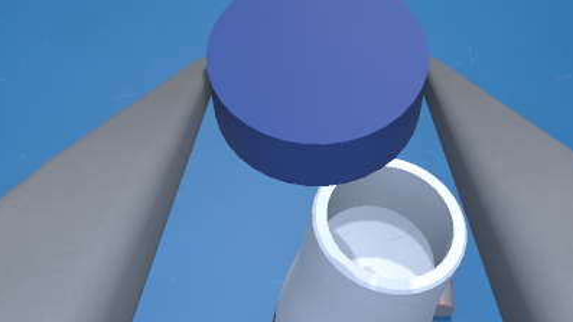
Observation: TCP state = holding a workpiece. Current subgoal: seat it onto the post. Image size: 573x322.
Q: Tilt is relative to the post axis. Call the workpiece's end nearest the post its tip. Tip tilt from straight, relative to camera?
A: 6.9° away from the camera.
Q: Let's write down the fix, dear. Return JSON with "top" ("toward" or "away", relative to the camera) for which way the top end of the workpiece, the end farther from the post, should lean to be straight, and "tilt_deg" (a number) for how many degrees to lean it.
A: {"top": "away", "tilt_deg": 6.9}
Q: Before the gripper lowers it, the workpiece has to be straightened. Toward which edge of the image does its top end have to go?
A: Right
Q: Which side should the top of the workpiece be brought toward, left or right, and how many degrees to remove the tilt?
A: Right, 6.7°
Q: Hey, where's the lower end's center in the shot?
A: (317, 96)
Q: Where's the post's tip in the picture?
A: (390, 219)
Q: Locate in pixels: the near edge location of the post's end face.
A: (373, 285)
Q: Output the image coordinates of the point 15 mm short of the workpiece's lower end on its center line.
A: (317, 50)
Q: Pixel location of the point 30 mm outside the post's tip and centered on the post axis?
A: (420, 144)
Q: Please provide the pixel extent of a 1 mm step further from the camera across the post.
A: 3.5
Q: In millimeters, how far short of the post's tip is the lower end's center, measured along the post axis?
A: 36.0 mm
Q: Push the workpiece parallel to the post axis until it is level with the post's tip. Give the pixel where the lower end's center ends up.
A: (296, 192)
